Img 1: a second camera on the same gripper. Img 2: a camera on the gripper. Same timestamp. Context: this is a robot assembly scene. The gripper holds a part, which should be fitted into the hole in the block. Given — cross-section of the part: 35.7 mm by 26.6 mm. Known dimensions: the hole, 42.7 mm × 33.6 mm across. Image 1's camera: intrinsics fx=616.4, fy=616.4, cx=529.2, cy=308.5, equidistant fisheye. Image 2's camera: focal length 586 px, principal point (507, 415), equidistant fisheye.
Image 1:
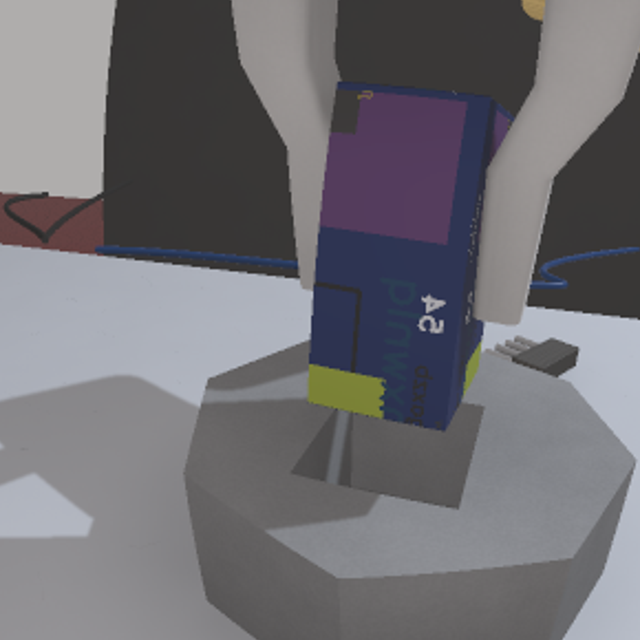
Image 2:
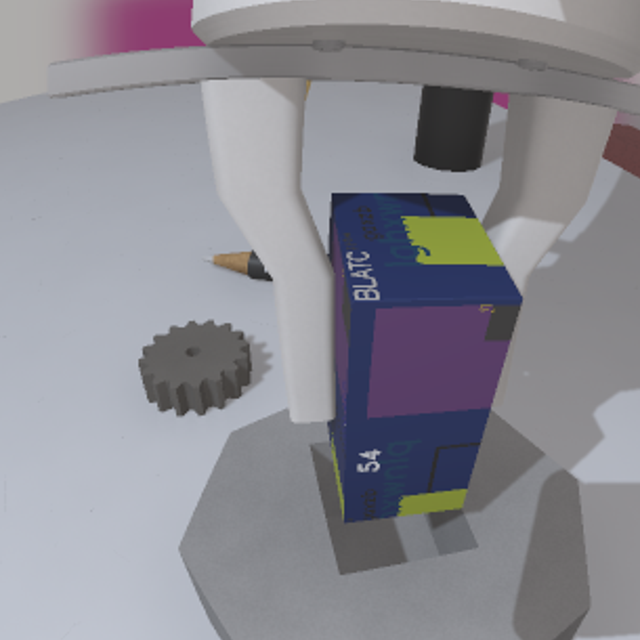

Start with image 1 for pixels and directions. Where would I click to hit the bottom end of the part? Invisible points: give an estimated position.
(401, 385)
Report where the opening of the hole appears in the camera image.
(398, 436)
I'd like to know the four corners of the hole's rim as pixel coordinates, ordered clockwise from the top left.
(354, 382), (485, 406), (458, 509), (289, 473)
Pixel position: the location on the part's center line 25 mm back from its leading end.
(413, 267)
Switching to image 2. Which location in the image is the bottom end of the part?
(388, 453)
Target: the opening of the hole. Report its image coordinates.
(387, 493)
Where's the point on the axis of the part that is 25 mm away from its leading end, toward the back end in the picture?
(397, 376)
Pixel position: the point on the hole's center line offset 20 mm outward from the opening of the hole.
(390, 435)
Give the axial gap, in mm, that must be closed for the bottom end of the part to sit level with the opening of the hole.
13.2 mm
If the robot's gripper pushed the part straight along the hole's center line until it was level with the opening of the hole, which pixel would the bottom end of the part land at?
(386, 490)
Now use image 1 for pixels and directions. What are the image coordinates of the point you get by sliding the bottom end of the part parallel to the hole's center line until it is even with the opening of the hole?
(397, 439)
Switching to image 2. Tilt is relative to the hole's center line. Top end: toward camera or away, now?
toward
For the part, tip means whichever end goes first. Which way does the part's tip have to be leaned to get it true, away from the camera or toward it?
Toward
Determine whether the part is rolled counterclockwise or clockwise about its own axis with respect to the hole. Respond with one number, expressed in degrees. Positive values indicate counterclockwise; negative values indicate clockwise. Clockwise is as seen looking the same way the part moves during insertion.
-3
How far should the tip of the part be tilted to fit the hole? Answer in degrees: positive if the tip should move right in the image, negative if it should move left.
+2°
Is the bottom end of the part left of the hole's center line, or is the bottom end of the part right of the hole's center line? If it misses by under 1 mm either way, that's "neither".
neither
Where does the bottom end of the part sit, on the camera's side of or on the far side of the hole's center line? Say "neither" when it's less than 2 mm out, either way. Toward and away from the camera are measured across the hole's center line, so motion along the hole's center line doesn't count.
neither
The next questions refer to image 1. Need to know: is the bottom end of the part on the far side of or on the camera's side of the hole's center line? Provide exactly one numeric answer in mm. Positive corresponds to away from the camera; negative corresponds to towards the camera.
-1.0
